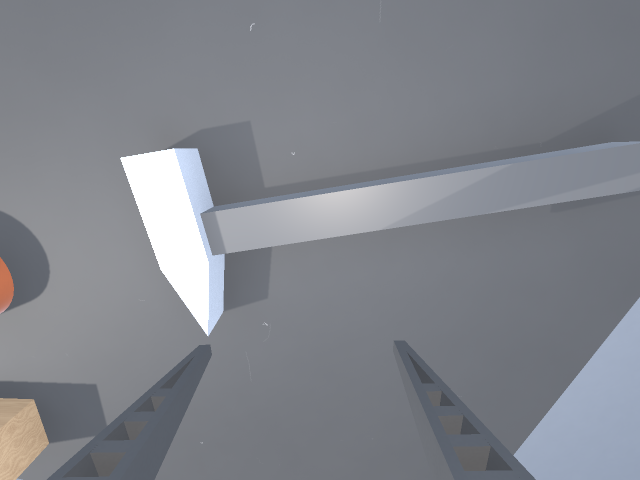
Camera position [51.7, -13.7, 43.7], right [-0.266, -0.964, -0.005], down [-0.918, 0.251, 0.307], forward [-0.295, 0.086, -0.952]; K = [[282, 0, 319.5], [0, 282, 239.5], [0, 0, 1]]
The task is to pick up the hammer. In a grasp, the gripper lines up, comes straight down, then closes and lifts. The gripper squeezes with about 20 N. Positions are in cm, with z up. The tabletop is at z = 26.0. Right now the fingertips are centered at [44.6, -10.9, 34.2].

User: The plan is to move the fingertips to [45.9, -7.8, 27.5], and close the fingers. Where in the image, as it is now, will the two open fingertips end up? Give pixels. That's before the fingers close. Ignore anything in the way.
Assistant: [198, 271] and [314, 268]

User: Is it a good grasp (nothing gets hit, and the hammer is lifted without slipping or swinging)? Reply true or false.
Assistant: false

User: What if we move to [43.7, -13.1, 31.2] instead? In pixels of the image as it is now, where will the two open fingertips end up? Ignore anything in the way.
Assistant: [281, 313] and [425, 310]

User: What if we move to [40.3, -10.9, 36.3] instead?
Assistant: [234, 477] and [428, 474]

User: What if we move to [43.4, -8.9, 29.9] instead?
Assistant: [215, 322] and [344, 319]

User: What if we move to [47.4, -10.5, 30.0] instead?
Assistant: [213, 253] and [354, 250]

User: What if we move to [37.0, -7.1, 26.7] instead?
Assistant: [240, 374] and [338, 372]

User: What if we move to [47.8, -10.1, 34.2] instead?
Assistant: [159, 286] and [356, 281]

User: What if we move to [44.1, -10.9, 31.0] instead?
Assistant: [238, 314] and [379, 311]

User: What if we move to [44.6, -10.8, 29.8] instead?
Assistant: [240, 295] and [372, 292]
